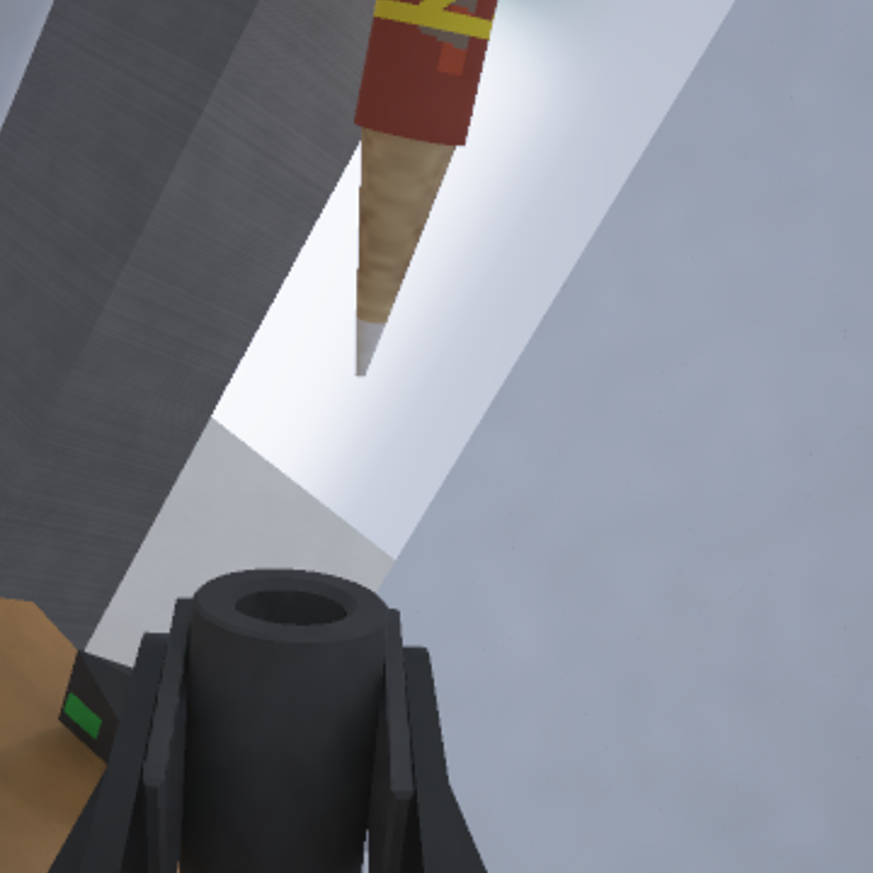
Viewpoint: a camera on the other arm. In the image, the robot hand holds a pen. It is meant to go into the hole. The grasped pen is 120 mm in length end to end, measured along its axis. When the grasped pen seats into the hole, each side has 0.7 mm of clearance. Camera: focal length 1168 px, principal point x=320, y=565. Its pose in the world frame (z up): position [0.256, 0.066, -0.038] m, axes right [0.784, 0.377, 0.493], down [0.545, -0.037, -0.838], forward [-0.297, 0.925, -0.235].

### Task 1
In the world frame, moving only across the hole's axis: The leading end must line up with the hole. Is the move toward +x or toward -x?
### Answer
-x

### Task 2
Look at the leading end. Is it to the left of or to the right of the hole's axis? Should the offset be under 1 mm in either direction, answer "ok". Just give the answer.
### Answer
right

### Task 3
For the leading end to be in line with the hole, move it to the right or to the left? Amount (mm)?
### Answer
left, 4 mm

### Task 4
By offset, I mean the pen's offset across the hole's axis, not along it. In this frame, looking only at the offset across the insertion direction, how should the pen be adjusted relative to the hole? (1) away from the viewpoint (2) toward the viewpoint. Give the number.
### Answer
1

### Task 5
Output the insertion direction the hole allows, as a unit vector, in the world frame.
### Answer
[0.36, 0.23, -0.91]

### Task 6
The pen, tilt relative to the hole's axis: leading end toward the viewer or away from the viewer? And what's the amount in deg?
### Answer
away, 6 degrees

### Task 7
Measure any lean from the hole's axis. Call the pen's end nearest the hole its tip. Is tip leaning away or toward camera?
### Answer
away

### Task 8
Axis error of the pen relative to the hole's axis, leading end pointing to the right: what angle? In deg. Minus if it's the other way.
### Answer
-6

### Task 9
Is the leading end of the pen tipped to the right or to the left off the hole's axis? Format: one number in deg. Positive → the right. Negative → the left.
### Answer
-6

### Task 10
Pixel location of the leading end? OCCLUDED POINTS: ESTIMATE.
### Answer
x=359, y=375

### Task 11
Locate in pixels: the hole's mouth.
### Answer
x=291, y=600

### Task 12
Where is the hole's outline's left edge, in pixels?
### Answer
x=236, y=595

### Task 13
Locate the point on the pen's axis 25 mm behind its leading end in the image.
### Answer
x=428, y=41

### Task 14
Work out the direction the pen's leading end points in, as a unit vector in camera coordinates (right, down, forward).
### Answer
[-0.18, 0.89, 0.42]

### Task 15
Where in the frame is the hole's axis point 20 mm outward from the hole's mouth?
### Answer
x=309, y=371

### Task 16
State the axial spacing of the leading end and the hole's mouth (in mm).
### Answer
20 mm

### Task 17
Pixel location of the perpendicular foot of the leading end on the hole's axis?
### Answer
x=309, y=369

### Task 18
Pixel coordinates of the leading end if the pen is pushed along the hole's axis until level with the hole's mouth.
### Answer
x=338, y=609
